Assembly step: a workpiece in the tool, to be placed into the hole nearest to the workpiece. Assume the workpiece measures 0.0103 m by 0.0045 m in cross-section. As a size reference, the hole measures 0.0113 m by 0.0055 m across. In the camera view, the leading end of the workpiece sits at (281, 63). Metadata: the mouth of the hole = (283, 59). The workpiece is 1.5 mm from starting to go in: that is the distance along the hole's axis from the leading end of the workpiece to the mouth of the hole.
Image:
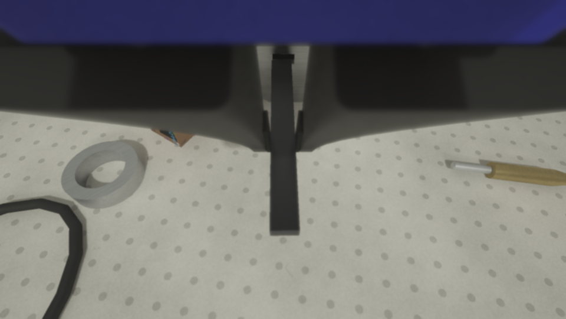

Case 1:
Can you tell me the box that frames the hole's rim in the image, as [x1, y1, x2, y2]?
[272, 54, 294, 63]

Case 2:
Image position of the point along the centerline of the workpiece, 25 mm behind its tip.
(282, 97)

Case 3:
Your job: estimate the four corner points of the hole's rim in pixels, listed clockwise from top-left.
(272, 54), (294, 54), (293, 63), (272, 63)

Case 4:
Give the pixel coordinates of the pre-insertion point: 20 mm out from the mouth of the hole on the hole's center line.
(283, 83)

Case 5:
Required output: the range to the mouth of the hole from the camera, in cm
15.2 cm

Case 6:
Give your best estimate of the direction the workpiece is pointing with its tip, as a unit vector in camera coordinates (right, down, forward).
[-0.02, -0.83, 0.55]

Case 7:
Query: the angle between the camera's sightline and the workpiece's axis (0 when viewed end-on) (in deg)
37

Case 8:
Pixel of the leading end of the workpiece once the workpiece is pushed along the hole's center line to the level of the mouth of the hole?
(281, 61)

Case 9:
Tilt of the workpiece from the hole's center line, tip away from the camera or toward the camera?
Toward

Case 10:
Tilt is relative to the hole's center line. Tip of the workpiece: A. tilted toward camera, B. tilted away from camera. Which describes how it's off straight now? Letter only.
A

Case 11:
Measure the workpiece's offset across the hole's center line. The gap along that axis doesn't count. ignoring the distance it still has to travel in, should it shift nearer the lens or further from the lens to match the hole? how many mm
nearer the lens, 1.6 mm

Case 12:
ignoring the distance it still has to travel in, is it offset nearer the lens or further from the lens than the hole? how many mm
further from the lens, 1.6 mm
